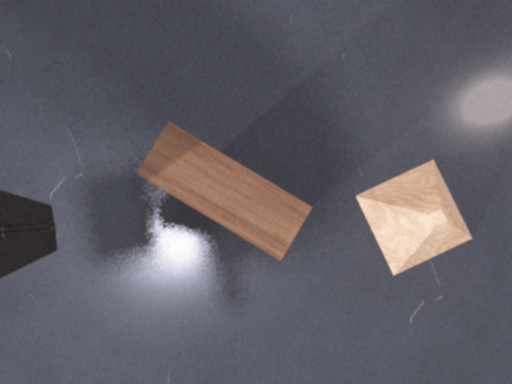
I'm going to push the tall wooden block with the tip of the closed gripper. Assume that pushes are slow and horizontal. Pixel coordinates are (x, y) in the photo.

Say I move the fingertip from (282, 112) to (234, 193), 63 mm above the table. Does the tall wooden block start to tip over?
Yes.
